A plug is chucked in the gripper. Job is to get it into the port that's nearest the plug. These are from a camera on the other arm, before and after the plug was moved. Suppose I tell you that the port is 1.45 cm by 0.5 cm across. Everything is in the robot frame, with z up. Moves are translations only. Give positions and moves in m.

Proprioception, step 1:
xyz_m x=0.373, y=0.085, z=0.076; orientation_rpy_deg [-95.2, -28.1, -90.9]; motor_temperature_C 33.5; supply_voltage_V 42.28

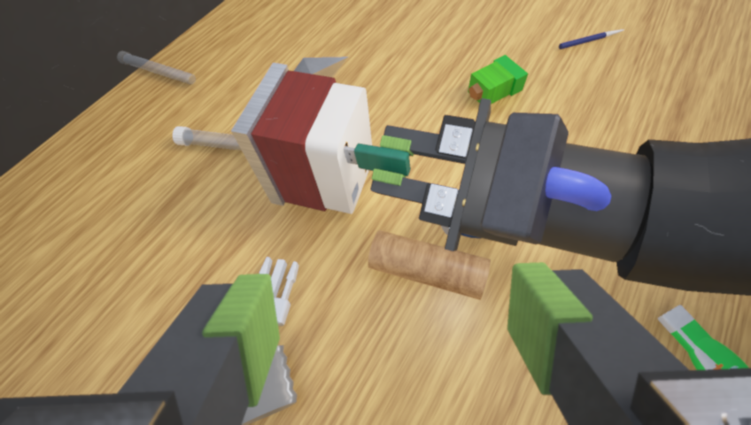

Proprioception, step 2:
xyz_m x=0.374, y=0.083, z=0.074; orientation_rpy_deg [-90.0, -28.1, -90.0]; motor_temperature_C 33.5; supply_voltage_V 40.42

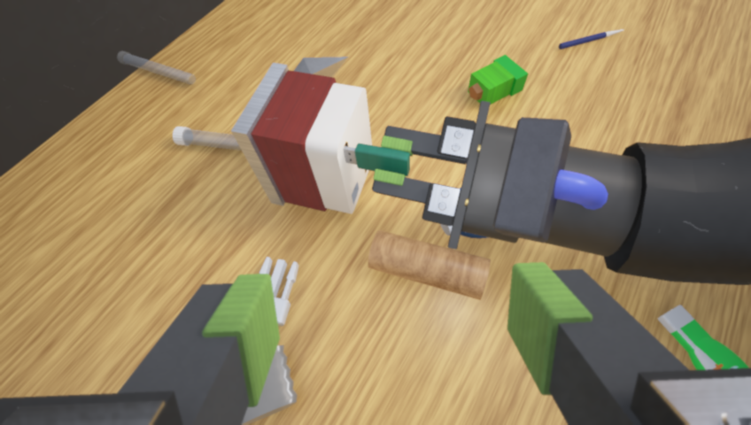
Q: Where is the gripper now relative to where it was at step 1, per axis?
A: x=0.001, y=-0.002, z=-0.002
